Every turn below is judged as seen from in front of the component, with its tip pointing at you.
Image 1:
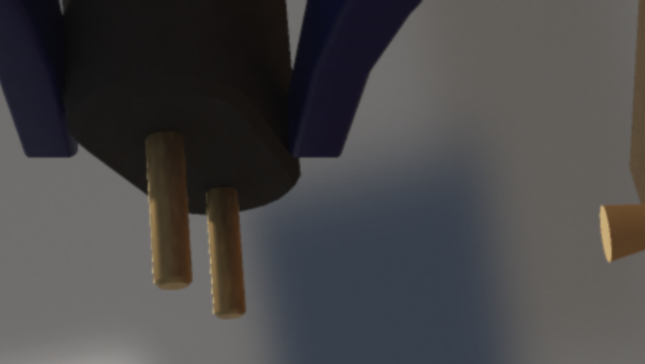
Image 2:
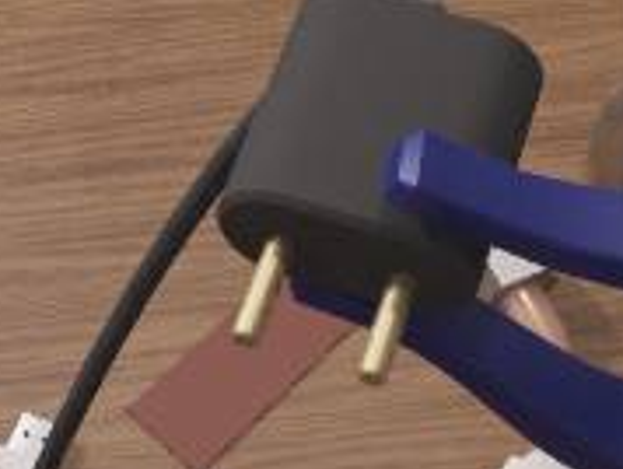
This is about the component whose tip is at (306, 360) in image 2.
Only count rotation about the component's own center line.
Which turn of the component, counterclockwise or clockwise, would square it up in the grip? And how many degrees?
Clockwise, 23 degrees
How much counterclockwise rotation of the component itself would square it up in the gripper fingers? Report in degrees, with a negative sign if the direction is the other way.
-23
